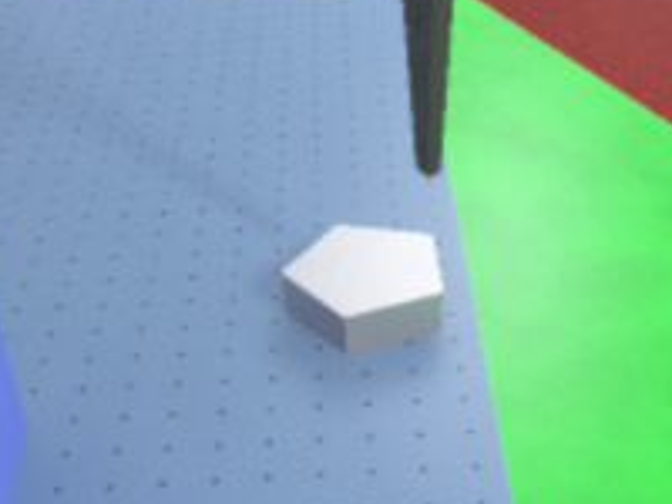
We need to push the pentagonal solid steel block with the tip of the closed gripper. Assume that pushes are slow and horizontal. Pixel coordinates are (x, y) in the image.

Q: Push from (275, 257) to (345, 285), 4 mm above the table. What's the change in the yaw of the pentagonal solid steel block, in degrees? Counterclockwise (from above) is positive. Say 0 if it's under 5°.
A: 0
